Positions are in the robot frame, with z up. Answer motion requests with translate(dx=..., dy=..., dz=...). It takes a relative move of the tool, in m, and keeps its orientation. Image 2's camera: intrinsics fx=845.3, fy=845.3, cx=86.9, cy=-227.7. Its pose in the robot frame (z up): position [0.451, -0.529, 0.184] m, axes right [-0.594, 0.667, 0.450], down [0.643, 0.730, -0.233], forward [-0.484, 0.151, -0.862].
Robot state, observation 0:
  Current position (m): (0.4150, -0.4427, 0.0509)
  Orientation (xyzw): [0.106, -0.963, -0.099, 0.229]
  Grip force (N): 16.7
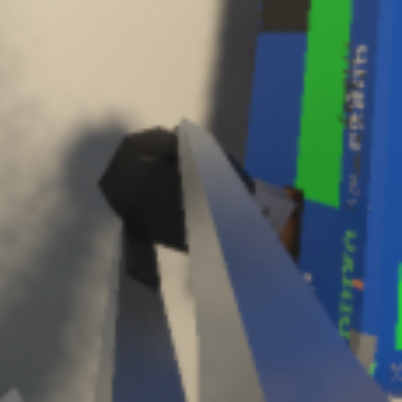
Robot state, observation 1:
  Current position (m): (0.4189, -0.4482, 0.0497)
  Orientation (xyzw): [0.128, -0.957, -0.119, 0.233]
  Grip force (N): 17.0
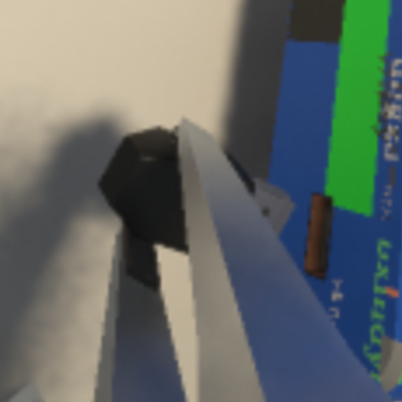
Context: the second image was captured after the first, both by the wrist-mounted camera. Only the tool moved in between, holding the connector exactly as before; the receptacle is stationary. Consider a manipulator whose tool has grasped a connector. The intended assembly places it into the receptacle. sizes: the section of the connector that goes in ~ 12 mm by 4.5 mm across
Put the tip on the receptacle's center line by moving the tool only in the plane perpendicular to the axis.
translate(dx=-0.0001, dy=-0.0001, dz=0.0021)
